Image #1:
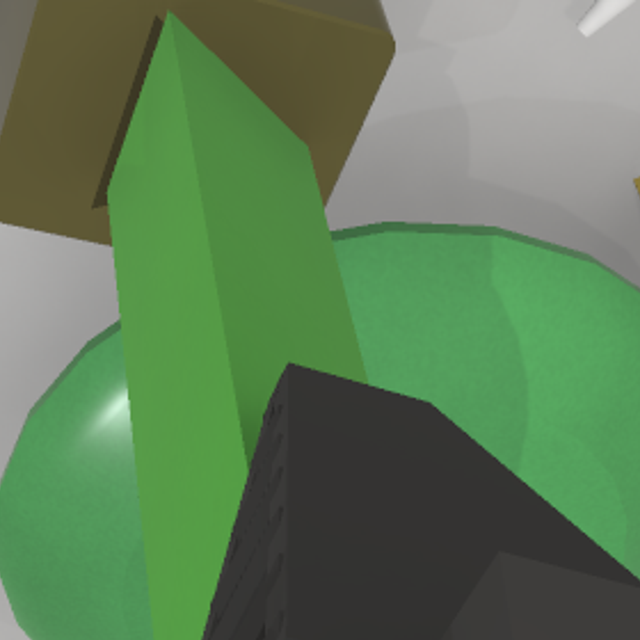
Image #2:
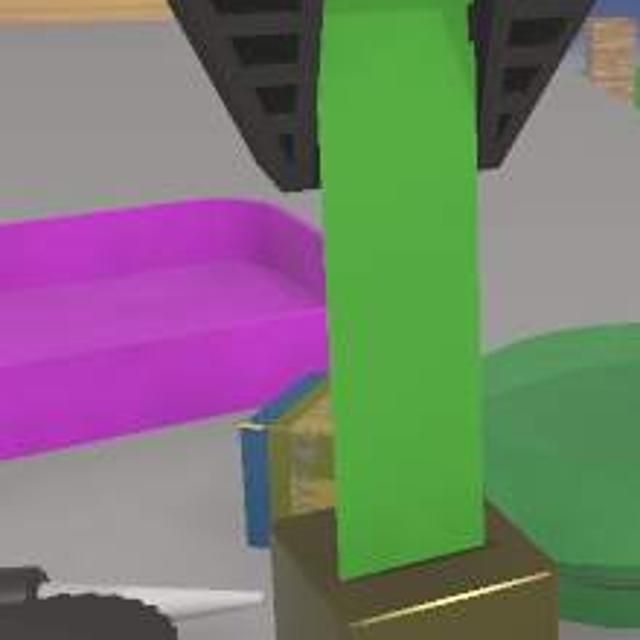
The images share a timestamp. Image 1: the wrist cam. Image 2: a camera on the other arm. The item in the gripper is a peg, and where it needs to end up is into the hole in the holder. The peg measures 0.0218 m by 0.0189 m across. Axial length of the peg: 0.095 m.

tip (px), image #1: (195, 119)
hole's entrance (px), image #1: (184, 131)
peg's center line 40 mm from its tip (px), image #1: (240, 376)
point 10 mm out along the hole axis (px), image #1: (194, 188)
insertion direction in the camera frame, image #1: [-0.12, -0.73, 0.67]
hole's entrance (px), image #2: (411, 544)
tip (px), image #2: (398, 544)
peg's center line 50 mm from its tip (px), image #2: (386, 219)
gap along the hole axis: 0 mm
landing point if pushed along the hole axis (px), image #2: (398, 545)
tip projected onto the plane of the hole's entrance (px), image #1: (194, 118)

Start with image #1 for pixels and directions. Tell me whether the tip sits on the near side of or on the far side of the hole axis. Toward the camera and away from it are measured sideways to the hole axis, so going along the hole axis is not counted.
near side

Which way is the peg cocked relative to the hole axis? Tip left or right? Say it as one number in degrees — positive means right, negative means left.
0

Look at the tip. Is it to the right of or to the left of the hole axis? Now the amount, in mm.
right, 1 mm
